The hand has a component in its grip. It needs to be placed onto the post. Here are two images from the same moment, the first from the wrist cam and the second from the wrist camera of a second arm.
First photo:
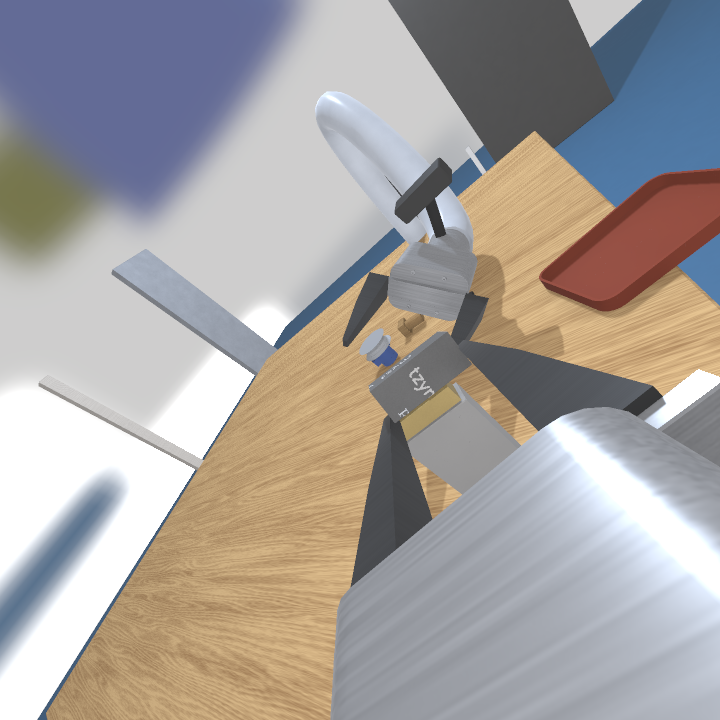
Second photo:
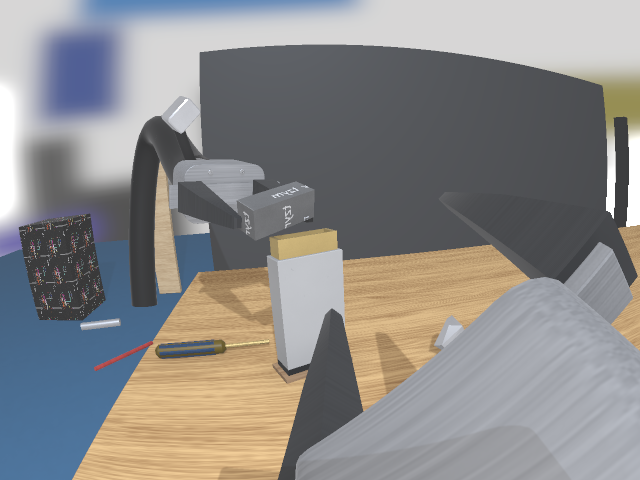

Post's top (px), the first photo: x=414, y=402
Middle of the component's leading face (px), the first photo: x=429, y=390
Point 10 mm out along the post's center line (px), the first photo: x=404, y=394
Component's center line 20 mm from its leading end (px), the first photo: x=408, y=364
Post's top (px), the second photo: x=303, y=233
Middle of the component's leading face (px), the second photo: x=277, y=223
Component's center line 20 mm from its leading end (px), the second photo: x=276, y=198
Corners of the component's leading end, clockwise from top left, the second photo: x=239, y=229, x=295, y=207, x=313, y=217, x=255, y=241
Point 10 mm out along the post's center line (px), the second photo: x=302, y=220
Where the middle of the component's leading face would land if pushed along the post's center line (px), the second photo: x=278, y=234
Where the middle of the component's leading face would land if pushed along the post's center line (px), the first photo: x=438, y=398
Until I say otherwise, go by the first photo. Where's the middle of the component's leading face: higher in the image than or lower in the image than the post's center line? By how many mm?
Higher, 11.4 mm
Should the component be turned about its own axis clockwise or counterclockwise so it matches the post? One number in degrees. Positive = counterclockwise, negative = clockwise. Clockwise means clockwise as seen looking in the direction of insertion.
-13.5
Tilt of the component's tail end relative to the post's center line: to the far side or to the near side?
Far side
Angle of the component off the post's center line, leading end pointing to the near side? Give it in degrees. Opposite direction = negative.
17.7
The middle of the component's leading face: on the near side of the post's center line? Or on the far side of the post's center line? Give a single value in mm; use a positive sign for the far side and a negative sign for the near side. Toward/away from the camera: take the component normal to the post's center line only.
-15.4
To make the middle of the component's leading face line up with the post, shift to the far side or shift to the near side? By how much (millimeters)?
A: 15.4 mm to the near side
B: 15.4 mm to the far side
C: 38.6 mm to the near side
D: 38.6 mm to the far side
B
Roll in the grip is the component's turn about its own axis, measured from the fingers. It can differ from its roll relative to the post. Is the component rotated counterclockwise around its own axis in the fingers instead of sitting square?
Yes
